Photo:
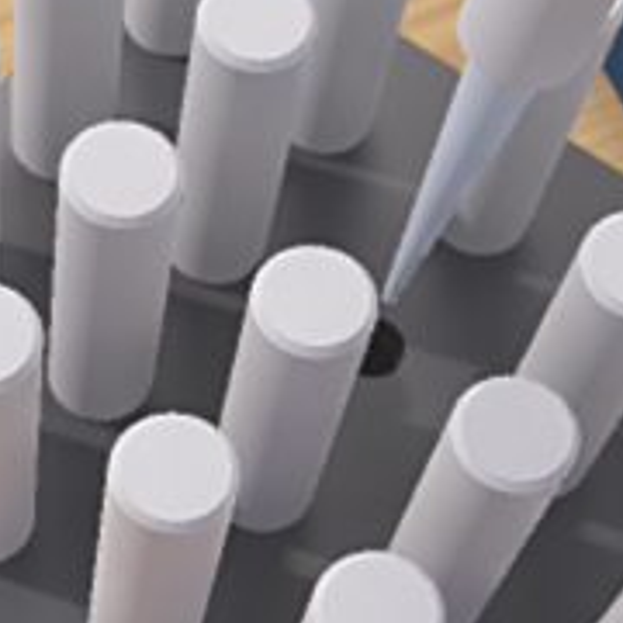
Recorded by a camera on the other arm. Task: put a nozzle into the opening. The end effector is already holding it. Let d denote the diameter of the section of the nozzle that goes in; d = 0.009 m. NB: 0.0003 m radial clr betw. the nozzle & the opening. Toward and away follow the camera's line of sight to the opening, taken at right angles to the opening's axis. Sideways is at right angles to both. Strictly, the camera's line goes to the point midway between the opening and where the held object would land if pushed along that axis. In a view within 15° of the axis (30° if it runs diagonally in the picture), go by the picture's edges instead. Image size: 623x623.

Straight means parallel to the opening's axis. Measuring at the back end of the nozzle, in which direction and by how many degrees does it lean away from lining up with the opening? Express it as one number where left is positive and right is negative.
-4.2°
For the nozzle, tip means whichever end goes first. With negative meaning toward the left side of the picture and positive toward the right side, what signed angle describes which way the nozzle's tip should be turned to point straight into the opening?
+4.2°
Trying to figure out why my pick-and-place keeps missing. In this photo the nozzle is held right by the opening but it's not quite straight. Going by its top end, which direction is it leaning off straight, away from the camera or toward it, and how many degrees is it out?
Away from the camera, 4.0°
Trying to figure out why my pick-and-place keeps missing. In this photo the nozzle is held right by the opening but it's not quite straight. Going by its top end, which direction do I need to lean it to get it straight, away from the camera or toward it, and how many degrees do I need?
Toward the camera, 4.0°
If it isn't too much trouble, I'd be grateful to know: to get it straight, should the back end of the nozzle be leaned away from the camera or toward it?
Toward
